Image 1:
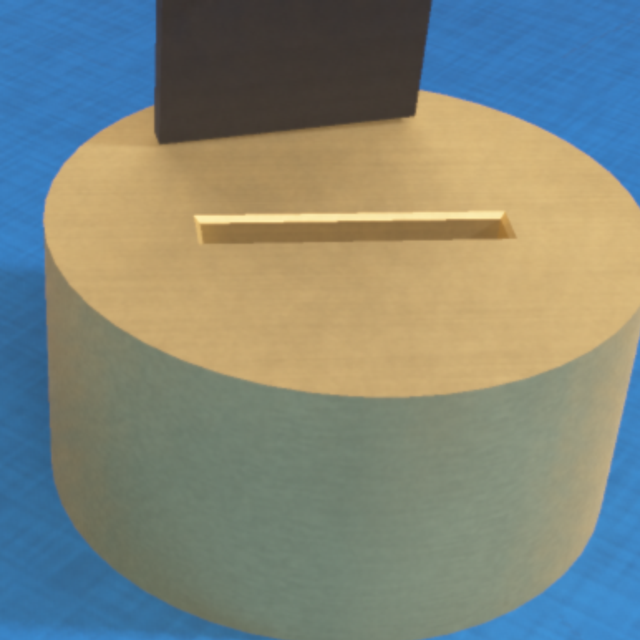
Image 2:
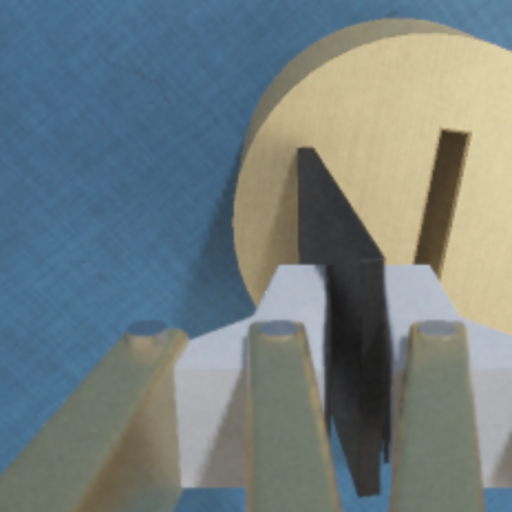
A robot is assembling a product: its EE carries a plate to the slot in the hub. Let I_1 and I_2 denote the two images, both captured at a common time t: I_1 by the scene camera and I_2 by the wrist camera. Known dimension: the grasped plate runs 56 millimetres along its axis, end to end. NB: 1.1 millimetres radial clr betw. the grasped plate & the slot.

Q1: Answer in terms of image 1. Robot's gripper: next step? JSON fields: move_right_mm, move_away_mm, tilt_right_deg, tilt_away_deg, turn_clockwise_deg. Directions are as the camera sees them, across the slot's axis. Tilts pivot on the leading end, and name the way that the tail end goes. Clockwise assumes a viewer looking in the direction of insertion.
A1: {"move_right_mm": 9.8, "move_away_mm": -24.0, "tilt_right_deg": -1, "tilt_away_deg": 7, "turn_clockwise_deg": 9}
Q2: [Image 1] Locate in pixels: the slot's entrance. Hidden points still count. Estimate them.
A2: [355, 227]
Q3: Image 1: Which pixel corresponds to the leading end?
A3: [286, 124]
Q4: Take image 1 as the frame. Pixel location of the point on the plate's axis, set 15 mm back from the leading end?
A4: [294, 26]
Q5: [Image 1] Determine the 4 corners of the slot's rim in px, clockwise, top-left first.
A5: [199, 218], [501, 213], [511, 236], [203, 241]
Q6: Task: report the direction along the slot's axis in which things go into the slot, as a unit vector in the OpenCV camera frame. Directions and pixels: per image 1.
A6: [-0.04, 0.80, 0.60]
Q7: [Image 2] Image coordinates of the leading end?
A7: [306, 234]
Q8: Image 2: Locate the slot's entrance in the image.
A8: [436, 224]
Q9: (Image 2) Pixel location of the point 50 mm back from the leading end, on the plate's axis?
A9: [361, 362]
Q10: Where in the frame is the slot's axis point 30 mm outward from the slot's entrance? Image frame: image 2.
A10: [472, 283]
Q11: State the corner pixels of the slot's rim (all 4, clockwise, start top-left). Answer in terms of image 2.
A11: [442, 130], [468, 134], [430, 311], [405, 308]
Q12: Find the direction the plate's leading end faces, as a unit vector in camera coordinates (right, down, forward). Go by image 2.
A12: [-0.20, -0.31, 0.93]
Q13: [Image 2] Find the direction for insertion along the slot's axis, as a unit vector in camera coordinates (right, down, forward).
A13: [-0.08, -0.29, 0.95]
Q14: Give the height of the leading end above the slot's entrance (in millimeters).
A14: 1 mm
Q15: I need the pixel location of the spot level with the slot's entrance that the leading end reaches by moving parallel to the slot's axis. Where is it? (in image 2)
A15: [305, 233]
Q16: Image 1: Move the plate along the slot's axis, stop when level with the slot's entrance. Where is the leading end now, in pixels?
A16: [285, 129]
